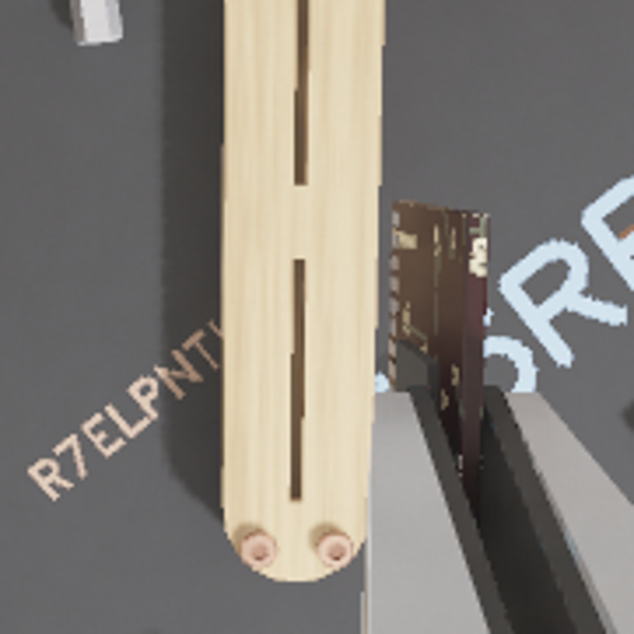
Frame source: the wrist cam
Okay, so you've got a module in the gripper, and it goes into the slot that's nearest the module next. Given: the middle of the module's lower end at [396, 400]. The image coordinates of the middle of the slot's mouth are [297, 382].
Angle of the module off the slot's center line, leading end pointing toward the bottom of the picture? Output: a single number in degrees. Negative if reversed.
2
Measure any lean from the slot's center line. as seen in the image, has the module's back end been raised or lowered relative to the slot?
it's been raised.
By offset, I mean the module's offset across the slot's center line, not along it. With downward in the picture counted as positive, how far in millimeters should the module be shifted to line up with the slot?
+13.7 mm
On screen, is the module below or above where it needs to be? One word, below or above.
above
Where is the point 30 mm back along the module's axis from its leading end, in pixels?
[463, 469]
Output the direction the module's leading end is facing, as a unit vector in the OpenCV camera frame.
[-0.02, -0.16, 0.99]
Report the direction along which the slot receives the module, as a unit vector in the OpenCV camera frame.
[-0.01, -0.19, 0.98]
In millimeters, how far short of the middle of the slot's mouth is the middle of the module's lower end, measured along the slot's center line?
Unclear from nearly end-on: probably 71 to 94 mm. A side view would help.
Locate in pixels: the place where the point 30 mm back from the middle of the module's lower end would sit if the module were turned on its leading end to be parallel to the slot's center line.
[457, 482]
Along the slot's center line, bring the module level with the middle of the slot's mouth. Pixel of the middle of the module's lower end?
[316, 293]
